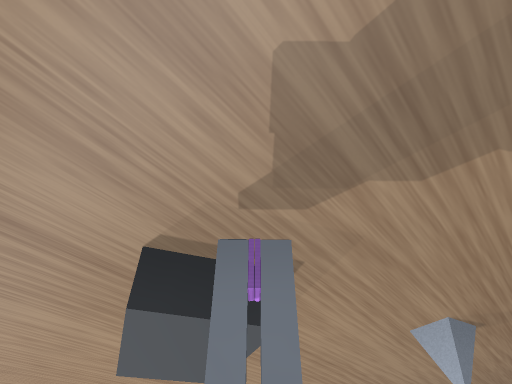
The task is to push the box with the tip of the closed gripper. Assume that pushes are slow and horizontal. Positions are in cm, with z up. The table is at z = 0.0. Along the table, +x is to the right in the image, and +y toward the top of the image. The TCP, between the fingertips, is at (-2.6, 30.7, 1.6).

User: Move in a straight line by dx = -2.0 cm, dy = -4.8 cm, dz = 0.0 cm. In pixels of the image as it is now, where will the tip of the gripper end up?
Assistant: (212, 299)

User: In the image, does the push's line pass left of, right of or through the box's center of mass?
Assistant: Through it

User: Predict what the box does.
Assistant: It slides along with almost no turn.

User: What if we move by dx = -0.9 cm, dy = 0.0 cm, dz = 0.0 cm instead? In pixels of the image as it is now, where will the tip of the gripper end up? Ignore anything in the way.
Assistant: (230, 244)
